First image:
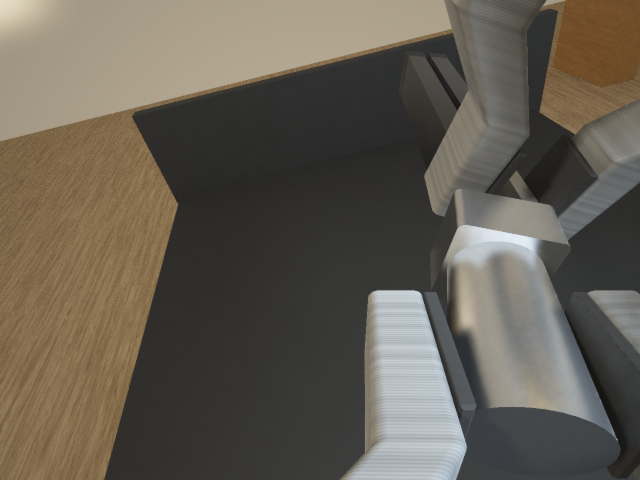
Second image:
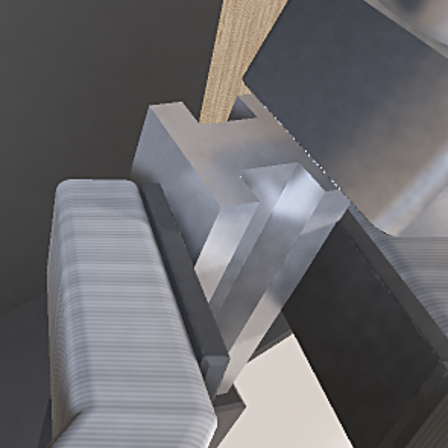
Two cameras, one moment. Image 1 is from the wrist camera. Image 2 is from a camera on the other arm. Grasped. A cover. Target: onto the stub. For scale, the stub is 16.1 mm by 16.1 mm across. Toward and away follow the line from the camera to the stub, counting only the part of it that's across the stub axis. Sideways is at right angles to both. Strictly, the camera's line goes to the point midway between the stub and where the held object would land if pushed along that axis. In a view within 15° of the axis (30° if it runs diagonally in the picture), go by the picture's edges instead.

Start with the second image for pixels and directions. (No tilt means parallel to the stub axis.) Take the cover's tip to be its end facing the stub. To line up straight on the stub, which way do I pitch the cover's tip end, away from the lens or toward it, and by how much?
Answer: Away from the lens, 8°
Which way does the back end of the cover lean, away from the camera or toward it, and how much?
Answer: Away from the camera, 8 degrees.
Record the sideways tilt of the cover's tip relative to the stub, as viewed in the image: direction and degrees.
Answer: Left, 6°
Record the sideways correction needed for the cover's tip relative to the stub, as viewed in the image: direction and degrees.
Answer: Right, 6°
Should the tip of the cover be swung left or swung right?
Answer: It should be swung right.
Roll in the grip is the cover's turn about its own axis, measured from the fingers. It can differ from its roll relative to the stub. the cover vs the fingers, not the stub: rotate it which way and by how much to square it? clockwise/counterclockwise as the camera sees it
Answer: counterclockwise, 6°
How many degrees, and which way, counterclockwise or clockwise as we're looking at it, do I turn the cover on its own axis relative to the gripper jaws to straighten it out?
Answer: 6 degrees counterclockwise
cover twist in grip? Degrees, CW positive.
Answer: +6°
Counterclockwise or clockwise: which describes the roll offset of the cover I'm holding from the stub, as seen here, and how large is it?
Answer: Clockwise, 2°.
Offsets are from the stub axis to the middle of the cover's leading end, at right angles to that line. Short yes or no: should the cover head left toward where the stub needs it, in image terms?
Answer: Yes
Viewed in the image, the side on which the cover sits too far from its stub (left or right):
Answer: Right
